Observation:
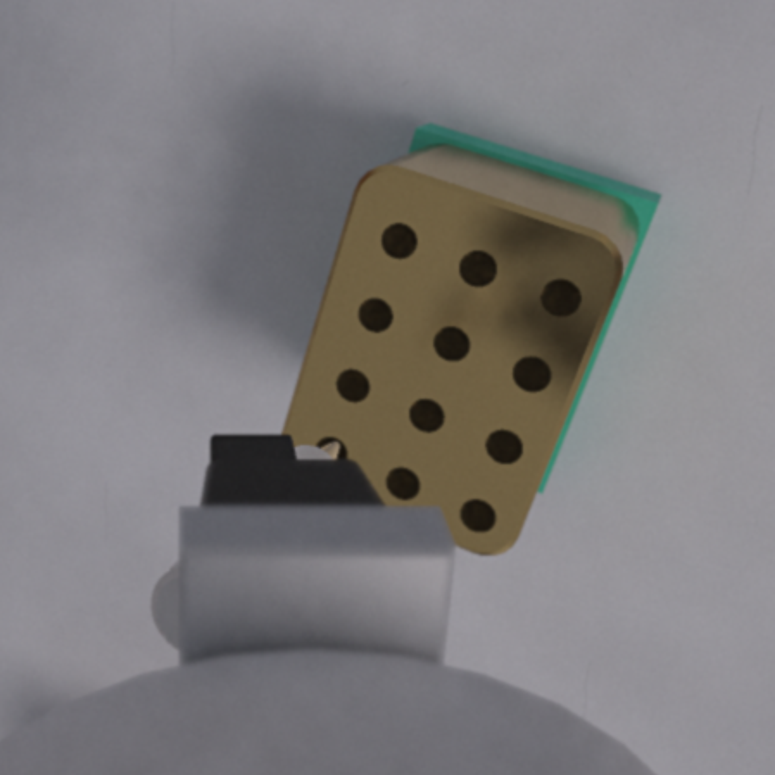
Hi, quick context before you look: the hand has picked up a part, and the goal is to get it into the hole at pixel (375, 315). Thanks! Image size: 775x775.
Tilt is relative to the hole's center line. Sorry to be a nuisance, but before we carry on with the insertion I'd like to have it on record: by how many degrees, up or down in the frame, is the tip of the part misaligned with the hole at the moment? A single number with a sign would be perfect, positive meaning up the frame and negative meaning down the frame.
-7°
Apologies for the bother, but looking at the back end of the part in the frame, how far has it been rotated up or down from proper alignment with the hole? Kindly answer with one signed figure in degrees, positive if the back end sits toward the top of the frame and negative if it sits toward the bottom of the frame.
+7°
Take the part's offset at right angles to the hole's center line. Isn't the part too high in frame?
No
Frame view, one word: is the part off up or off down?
down
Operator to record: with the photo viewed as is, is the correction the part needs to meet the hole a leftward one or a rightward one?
Leftward
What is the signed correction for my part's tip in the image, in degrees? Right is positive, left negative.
6°
